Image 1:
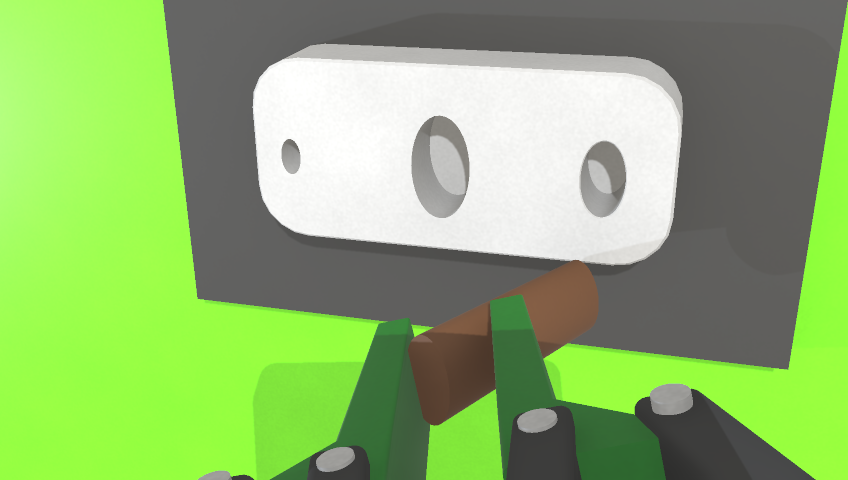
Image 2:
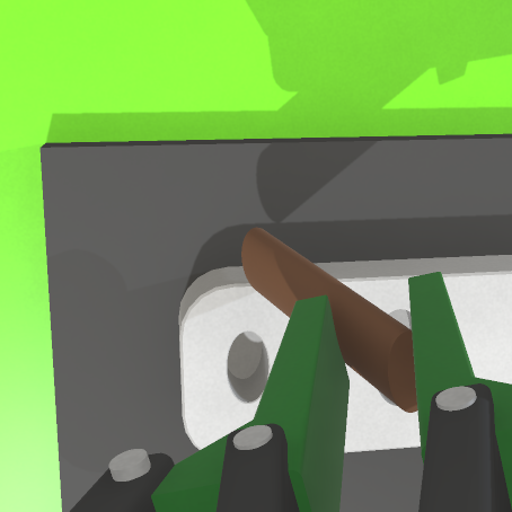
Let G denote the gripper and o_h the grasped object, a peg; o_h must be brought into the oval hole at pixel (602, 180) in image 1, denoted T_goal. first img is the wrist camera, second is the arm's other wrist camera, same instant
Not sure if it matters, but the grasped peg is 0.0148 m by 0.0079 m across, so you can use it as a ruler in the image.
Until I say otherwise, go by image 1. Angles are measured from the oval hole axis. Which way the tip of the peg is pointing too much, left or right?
It points too much to the right.
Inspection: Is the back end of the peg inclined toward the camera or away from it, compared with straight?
The back end is inclined 4° toward the camera.
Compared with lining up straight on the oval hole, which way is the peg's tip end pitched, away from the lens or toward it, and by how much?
Away from the lens, 4°
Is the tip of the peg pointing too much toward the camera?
No
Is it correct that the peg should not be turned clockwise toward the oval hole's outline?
No
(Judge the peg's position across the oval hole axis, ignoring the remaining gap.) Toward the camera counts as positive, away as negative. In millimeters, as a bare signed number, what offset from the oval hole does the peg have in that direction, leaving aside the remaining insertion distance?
-23.7
